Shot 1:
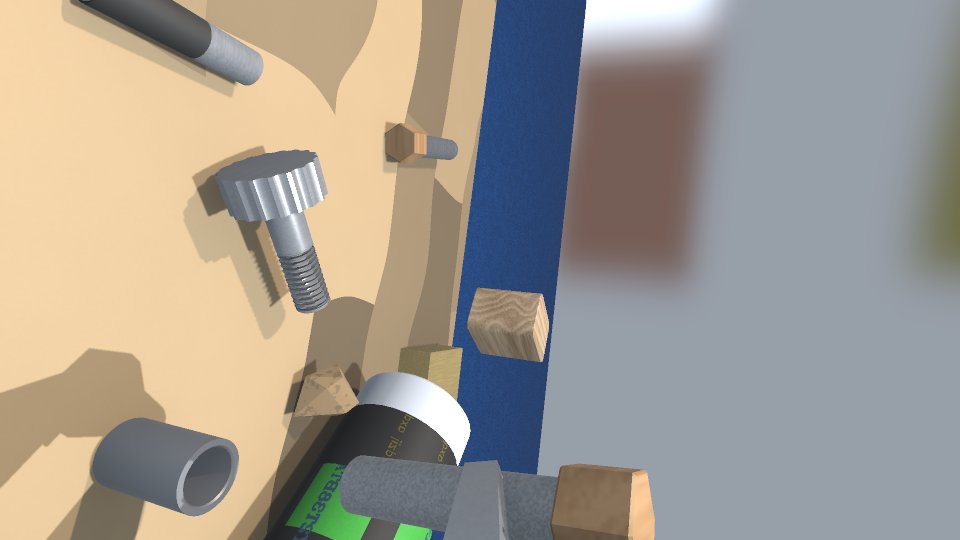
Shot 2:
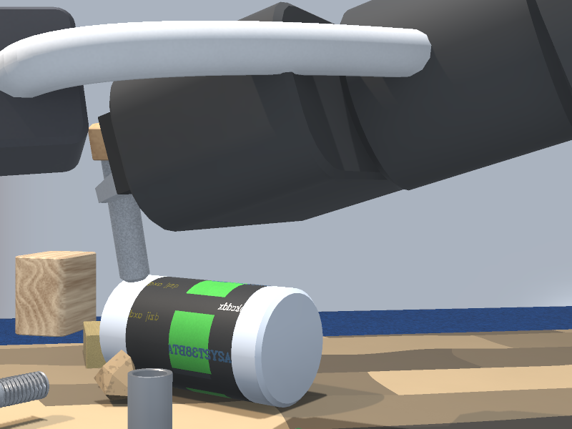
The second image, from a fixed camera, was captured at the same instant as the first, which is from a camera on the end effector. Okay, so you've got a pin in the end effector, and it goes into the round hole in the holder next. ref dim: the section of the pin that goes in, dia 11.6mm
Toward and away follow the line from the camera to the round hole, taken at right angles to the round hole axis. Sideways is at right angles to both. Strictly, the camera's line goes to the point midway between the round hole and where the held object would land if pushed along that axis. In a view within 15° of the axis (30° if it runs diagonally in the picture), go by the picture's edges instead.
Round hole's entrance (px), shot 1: (209, 476)
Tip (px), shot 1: (353, 483)
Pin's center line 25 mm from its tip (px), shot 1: (449, 497)
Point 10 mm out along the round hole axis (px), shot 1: (242, 486)
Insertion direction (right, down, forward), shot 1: [-0.94, -0.08, 0.34]
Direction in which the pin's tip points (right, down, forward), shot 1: [-0.87, 0.11, 0.49]
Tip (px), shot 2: (135, 278)
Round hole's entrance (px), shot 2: (150, 372)
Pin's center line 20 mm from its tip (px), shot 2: (127, 229)
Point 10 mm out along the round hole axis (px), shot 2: (150, 347)
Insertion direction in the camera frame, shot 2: [-0.01, 1.00, 0.04]
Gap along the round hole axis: 36.2 mm
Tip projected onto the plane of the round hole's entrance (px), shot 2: (135, 371)
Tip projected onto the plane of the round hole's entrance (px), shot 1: (226, 449)
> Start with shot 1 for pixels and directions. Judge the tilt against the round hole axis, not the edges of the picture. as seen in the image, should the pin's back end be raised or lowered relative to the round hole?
it should be lowered.
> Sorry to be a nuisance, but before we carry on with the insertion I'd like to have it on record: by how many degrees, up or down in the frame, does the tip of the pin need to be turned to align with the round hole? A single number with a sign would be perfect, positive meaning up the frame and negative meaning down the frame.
+4°
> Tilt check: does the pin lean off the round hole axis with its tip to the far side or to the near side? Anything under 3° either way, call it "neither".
Far side
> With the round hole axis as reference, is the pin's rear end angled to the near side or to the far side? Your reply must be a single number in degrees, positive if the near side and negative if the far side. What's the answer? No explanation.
14
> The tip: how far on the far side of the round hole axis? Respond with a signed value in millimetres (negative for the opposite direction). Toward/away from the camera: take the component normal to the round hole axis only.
1.2
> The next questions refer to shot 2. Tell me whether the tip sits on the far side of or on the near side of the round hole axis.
Far side
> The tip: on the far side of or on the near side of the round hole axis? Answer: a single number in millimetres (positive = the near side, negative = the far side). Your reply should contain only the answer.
-3.4
